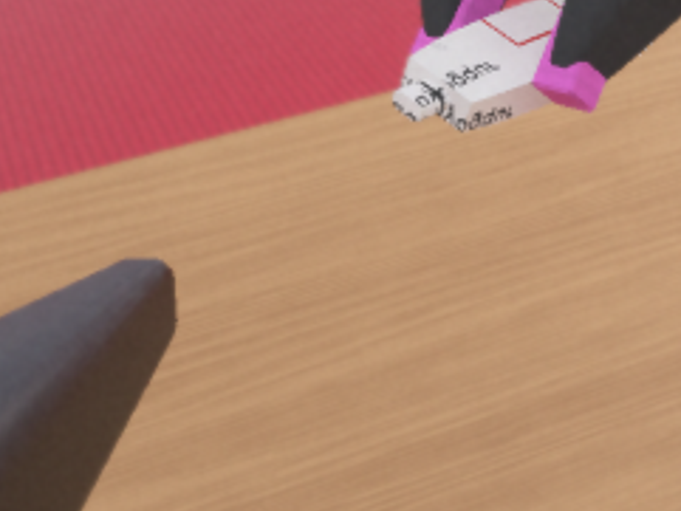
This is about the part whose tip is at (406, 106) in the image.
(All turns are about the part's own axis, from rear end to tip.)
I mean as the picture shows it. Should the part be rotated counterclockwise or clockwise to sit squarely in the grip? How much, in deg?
counterclockwise, 22 degrees
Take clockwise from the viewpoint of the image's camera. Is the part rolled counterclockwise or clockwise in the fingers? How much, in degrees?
clockwise, 22 degrees
